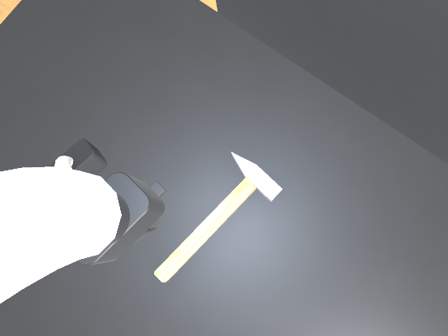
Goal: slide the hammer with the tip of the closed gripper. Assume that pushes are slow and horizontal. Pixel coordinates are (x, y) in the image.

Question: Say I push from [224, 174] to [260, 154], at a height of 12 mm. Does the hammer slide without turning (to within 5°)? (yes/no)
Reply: no
